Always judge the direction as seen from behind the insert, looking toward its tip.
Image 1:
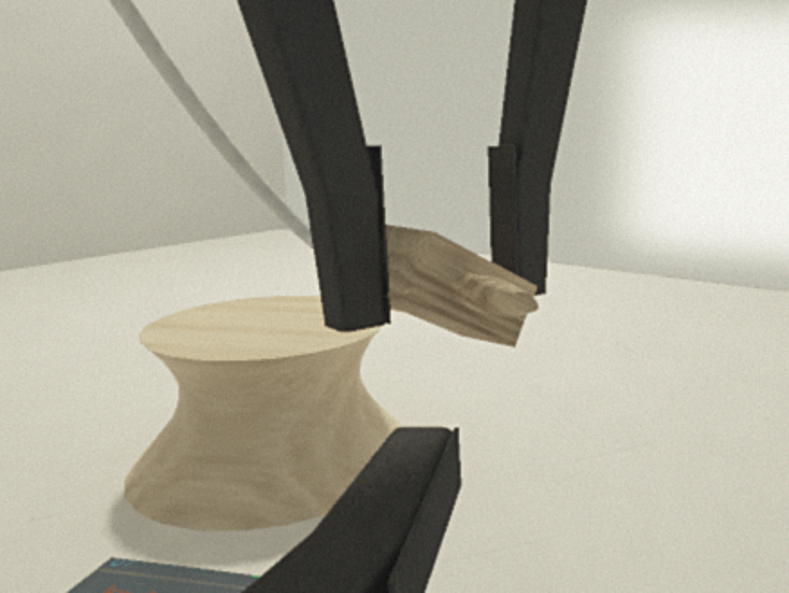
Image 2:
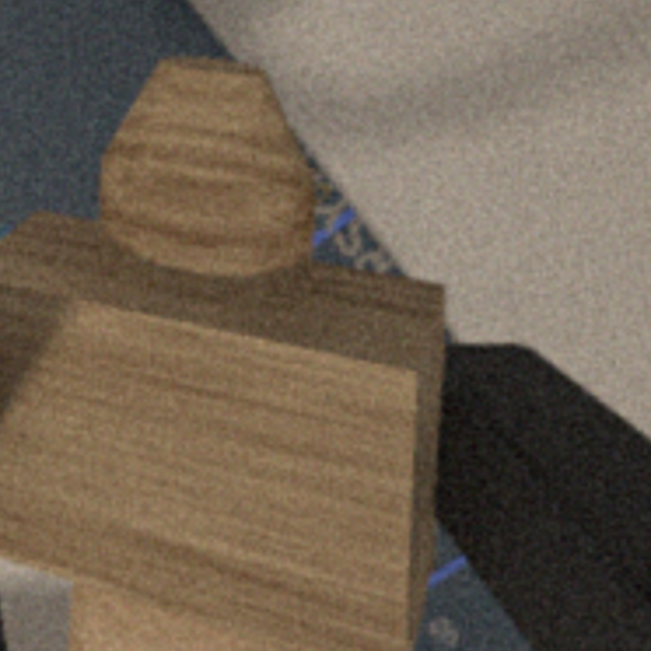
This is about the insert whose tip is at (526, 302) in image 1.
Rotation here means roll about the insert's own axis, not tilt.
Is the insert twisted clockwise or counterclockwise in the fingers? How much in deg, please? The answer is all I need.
29.0° counterclockwise
